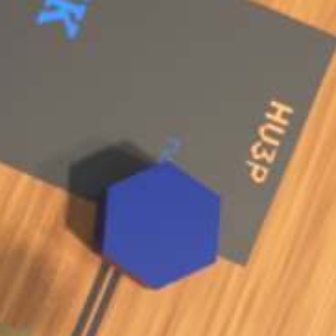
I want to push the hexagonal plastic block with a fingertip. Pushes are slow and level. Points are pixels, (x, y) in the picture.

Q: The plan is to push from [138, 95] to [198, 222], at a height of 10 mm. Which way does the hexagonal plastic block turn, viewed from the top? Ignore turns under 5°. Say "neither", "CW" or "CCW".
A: CW
